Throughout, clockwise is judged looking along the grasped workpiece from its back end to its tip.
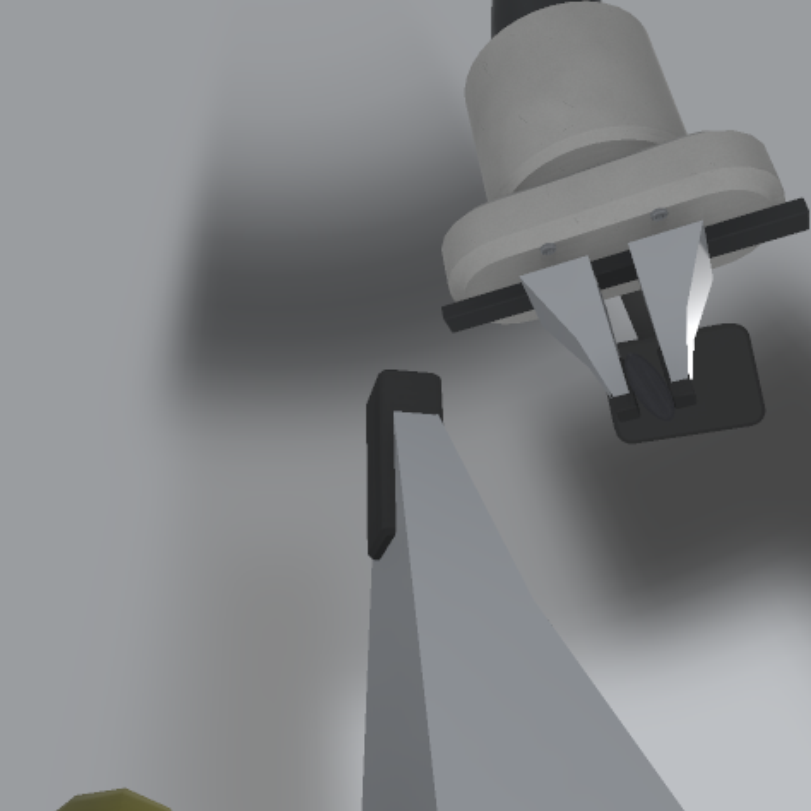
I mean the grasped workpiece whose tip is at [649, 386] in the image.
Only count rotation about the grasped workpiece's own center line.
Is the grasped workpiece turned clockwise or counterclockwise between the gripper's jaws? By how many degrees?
14 degrees clockwise
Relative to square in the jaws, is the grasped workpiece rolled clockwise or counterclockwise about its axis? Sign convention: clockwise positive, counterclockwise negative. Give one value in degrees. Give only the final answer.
14
